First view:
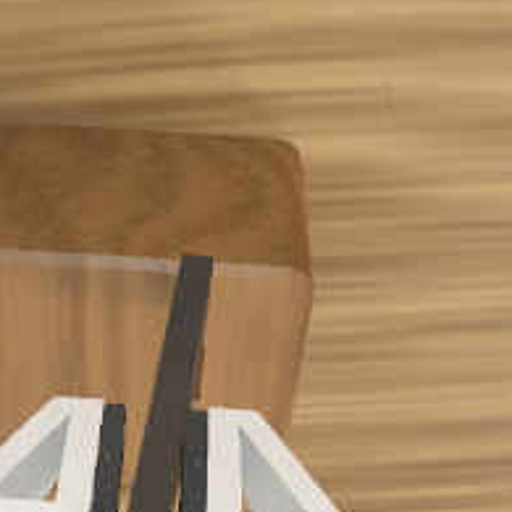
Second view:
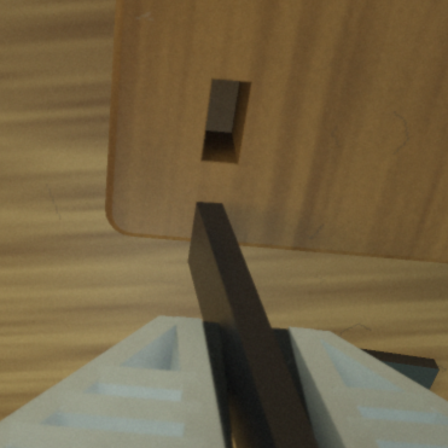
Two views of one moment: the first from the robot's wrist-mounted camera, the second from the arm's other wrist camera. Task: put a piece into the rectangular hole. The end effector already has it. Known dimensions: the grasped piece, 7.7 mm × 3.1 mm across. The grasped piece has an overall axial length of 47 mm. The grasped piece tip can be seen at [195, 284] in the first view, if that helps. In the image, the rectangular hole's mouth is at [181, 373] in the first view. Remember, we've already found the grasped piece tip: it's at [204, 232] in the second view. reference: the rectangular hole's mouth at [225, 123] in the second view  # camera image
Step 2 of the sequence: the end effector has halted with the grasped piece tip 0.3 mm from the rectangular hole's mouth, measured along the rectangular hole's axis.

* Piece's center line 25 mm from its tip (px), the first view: [158, 478]
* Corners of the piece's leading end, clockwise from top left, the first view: [182, 251], [214, 255], [208, 315], [177, 310]
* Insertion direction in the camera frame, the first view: [0.05, -0.68, 0.73]
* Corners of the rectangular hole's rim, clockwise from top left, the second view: [212, 79], [251, 82], [238, 164], [201, 160]
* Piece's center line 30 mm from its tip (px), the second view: [251, 379]
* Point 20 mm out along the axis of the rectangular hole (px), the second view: [240, 193]
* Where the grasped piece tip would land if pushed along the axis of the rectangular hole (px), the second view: [204, 231]
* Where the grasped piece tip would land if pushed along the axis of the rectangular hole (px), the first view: [195, 282]
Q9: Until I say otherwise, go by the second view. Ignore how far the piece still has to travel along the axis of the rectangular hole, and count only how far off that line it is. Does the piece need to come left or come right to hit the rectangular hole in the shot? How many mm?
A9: Right, 4.1 mm
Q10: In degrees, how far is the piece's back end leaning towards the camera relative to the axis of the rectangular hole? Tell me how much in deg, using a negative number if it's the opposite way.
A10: -1
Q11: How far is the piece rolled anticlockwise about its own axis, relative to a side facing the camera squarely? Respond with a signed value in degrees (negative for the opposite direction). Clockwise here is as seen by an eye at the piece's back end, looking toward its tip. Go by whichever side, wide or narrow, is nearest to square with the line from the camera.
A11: -24
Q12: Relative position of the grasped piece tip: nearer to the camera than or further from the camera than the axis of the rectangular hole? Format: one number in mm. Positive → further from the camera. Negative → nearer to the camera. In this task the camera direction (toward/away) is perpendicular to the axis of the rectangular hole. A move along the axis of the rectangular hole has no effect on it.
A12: 12.2
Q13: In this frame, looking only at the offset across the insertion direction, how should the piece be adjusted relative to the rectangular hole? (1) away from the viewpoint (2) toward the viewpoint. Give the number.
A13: 2
